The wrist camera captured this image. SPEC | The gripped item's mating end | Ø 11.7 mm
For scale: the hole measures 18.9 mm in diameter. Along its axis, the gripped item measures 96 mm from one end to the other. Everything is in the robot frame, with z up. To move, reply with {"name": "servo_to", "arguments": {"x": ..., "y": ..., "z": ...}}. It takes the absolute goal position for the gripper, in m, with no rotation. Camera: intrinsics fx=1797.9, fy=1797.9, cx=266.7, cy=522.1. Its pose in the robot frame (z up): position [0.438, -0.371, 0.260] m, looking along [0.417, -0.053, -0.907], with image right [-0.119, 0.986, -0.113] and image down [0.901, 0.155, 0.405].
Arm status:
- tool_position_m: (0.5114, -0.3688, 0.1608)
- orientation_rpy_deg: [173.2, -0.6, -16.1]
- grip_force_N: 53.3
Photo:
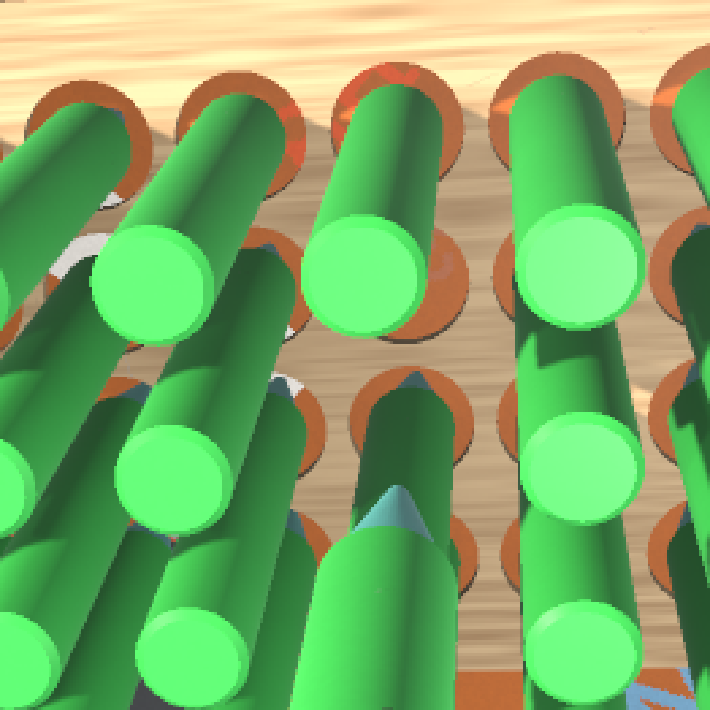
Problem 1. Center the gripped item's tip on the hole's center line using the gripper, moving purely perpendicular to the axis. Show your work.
Now at (0.5114, -0.3688, 0.1608)
Move by (0.0018, -0.0026, 0.0000)
x: 0.5114 + 0.0018 = 0.5132
y: -0.3688 - 0.0026 = -0.3714
z: 0.1608 + 0.0000 = 0.1608
Final answer: {"name": "servo_to", "arguments": {"x": 0.5132, "y": -0.3714, "z": 0.1608}}
